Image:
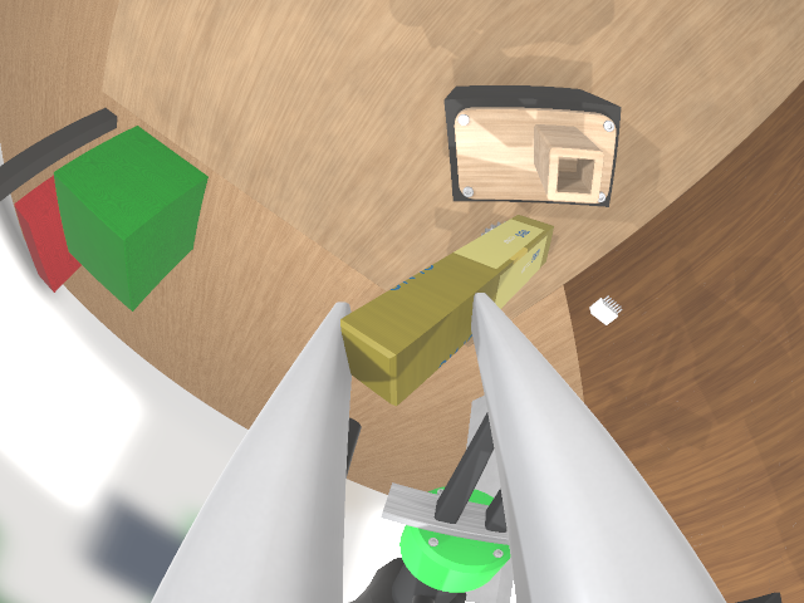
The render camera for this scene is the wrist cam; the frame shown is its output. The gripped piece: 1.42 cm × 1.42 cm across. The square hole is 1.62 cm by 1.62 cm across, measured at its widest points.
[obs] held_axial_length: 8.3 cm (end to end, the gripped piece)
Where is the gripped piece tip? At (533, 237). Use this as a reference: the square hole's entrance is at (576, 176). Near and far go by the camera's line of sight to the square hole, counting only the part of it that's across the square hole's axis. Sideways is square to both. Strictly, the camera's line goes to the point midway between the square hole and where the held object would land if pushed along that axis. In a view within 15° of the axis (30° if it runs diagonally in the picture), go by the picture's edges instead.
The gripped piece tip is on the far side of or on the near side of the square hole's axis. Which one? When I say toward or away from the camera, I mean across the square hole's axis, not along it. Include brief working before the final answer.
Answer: Tip at (533, 237), square hole at (576, 176)
Gap along the axis ≈ 31.7 mm
Pushed straight in, it lands at (525, 201)
Its miss has a component of 3.9 px to the far side
Scale that way ≈ 2.08 px/mm
Offset = 3.9 / 2.08 = 1.9 mm
=> far side

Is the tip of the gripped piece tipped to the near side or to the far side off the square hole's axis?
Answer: far side

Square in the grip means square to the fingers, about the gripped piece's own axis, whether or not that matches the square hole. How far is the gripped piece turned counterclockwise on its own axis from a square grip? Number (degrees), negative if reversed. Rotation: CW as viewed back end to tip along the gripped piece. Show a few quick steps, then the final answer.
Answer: Across its tip, its midline runs from (518, 232) to (548, 243)
Square in the fingers, that would run from (517, 233) to (549, 241)
So it's rolled about 6° clockwise
=> -6

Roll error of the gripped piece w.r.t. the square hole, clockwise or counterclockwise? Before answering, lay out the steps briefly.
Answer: Across its tip, its midline runs from (518, 232) to (548, 243)
Matched to the square hole, that would run from (517, 233) to (549, 241)
So it's rolled about 5° clockwise
=> clockwise

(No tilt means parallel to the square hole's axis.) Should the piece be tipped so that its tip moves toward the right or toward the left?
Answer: Its tip should move toward the left.

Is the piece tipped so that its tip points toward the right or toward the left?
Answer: Its tip points toward the right.

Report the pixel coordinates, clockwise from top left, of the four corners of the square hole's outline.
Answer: (559, 157), (595, 160), (591, 194), (557, 192)

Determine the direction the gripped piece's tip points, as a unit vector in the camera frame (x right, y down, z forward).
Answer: [0.66, -0.41, 0.63]

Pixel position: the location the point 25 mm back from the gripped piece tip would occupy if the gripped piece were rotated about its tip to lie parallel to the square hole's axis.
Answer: (541, 279)

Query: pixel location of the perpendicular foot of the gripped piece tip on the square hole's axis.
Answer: (596, 208)
